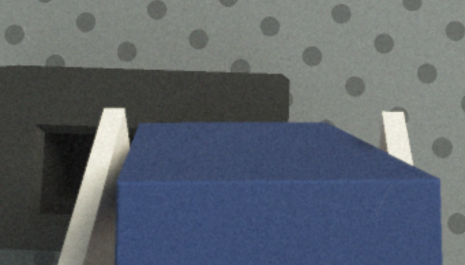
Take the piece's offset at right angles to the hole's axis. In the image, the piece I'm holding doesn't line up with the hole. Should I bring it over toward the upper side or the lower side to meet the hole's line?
lower
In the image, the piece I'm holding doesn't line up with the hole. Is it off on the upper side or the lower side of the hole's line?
upper
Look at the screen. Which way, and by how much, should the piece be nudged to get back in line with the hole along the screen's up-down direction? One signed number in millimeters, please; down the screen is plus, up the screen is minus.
+6.4 mm
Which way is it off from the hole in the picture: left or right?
Right
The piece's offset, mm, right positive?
21.5 mm
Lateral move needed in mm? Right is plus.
-21.5 mm
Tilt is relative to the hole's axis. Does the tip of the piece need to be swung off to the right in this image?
Yes.
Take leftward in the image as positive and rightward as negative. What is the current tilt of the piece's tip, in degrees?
6°
